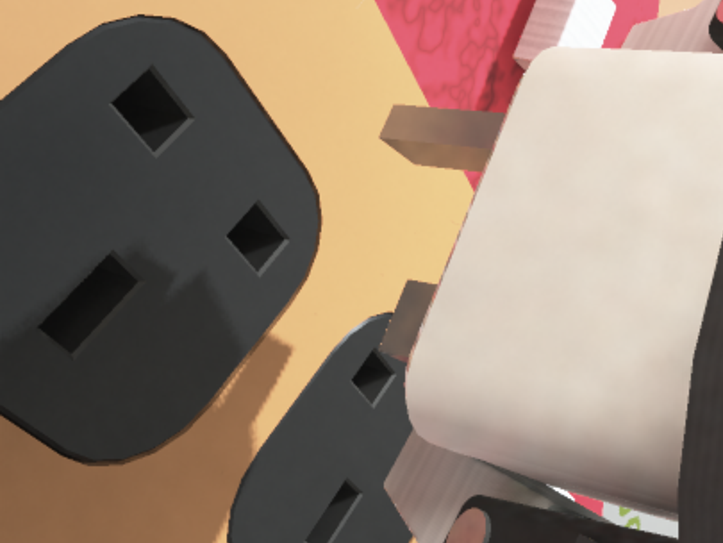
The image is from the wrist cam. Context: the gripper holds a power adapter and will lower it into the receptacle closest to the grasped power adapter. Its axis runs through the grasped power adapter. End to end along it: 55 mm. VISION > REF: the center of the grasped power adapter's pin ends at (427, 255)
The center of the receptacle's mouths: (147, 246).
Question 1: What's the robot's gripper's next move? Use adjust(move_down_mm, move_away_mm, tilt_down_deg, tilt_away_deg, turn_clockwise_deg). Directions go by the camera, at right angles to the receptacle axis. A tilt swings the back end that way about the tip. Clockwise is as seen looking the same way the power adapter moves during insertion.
adjust(8.0, -14.0, 5, 5, 16)

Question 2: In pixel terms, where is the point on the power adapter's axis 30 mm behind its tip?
(662, 294)

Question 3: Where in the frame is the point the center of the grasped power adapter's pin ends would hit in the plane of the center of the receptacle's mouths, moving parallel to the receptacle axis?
(272, 209)

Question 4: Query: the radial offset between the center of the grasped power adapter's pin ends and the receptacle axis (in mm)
16.1 mm
